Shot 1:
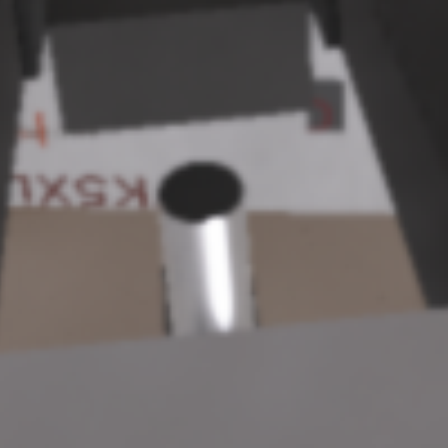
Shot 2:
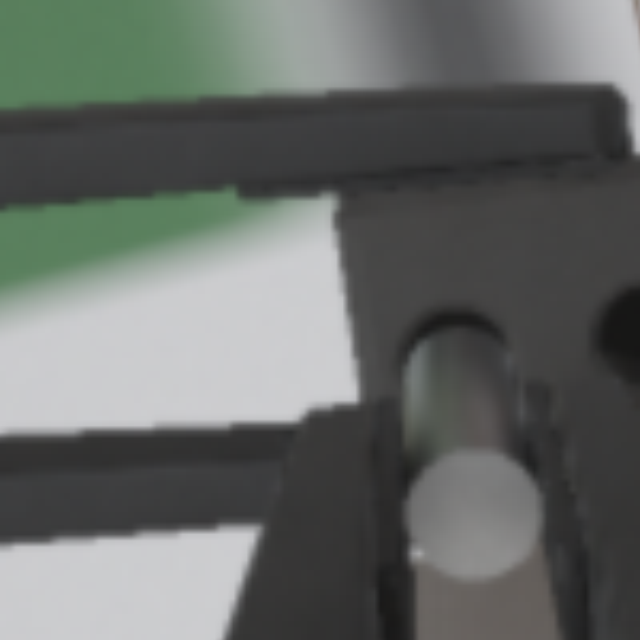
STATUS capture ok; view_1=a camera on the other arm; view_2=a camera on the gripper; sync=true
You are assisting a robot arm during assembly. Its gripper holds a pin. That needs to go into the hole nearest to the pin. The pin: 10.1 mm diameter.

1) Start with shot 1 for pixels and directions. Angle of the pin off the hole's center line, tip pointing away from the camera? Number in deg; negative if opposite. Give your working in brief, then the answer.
Tip at (200, 191)
20 mm back along its center line: (211, 309)
If it were straight, that would be at (211, 309)
The difference has a component of 0.0 px farther from the camera
At about 6.42 px/mm, that's 0.0 / 6.42 = 0.0 mm
Its back end leans asin(0.0 / 20) = 0° that way
Final answer: 0

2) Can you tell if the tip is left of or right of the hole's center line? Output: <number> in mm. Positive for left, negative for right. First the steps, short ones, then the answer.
Tip at (200, 191), hole at (161, 77)
Gap along the axis ≈ 17.8 mm
Pushed straight in, it lands at (189, 74)
Its miss has a component of 27.5 px right
Scale that way ≈ 9.17 px/mm
Offset = 27.5 / 9.17 = 3.0 mm
Final answer: -3.0
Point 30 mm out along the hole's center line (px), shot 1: (182, 268)
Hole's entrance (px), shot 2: (458, 364)
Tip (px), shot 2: (460, 381)
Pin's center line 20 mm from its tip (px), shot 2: (467, 444)
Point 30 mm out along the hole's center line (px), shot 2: (468, 452)
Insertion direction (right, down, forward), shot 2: [-0.02, -0.32, 0.95]
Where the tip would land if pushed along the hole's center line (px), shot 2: (455, 334)
